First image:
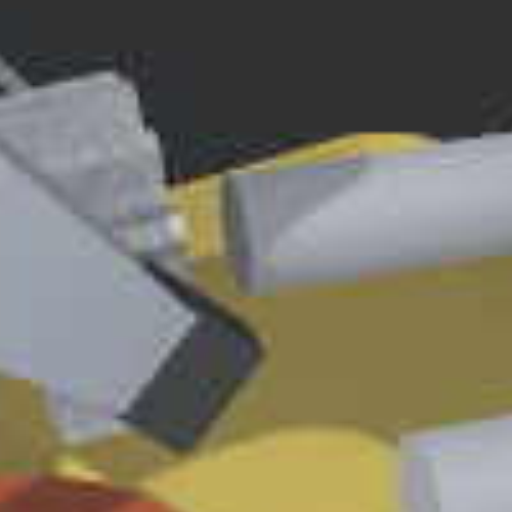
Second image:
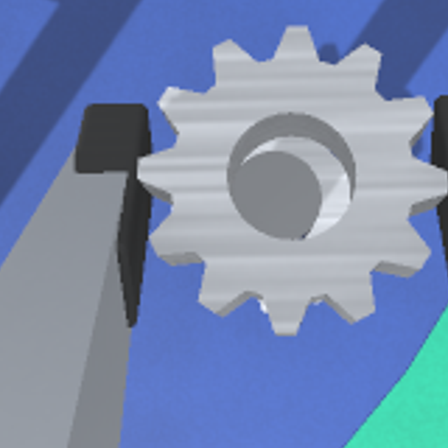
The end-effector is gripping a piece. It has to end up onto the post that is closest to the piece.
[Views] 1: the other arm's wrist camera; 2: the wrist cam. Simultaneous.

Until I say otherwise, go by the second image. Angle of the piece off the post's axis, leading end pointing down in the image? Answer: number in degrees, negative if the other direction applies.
+5.6
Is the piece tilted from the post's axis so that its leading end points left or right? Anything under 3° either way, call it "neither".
neither
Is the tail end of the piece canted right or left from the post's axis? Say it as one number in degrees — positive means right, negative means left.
-1.1
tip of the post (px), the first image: (235, 234)
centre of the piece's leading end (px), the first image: (158, 239)
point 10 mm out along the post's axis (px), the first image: (115, 253)
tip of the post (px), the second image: (274, 197)
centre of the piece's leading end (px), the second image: (291, 193)
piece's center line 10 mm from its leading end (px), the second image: (291, 178)
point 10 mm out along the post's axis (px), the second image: (274, 193)
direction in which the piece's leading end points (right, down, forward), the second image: [0.08, 0.21, 0.97]
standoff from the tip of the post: 6.1 mm
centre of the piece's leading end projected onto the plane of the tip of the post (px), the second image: (290, 196)
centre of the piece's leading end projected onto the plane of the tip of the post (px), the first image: (230, 228)
